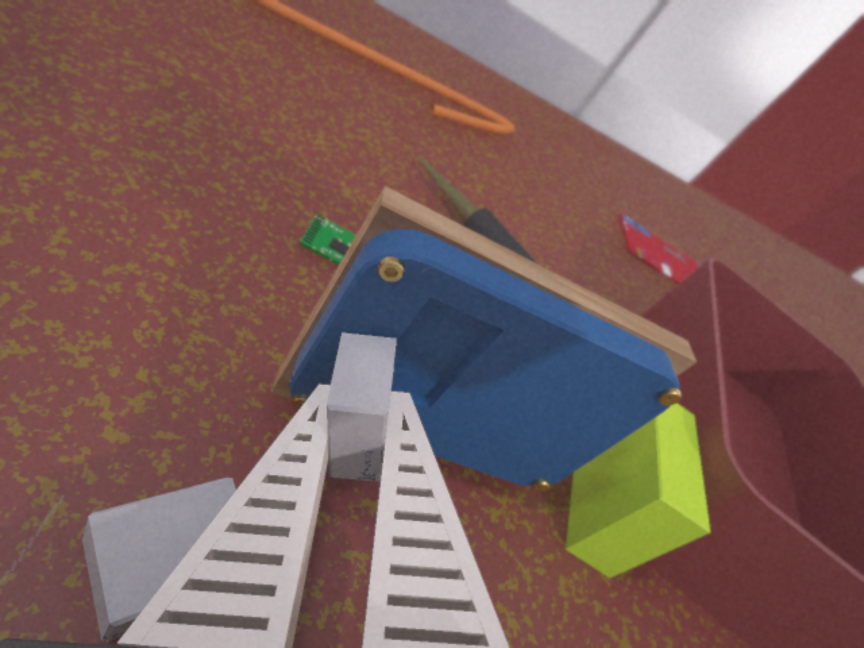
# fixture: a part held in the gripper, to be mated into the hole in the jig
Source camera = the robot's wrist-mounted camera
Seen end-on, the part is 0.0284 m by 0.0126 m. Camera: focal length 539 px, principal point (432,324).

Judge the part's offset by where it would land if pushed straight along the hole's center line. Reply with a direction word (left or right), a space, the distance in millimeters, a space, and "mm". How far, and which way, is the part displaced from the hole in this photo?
left 15 mm
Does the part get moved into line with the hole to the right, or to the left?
right
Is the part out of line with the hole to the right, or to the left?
left
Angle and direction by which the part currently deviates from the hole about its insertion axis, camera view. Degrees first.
23° counterclockwise
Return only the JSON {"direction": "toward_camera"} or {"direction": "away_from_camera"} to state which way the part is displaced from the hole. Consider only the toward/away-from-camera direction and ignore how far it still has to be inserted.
{"direction": "away_from_camera"}
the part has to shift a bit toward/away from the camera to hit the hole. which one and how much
toward, 6 mm
